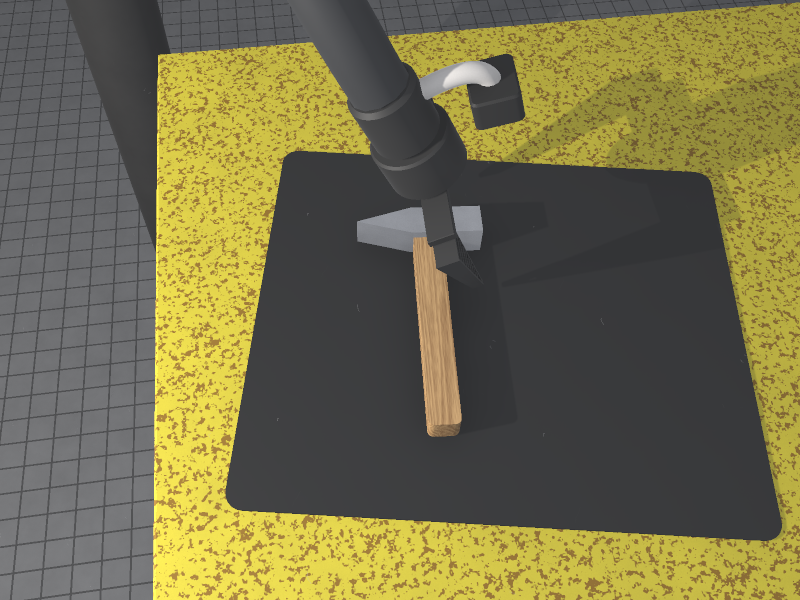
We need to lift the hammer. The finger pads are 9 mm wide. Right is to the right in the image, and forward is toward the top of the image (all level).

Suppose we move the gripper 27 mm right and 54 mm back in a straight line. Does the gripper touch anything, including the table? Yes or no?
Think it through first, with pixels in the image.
Path of the gripper's tip: (466, 227) to (504, 283)
Height above the table: 13 mm to 13 mm
After 44 mm, a finger hits the hammer at (472, 206).
Answer: Yes
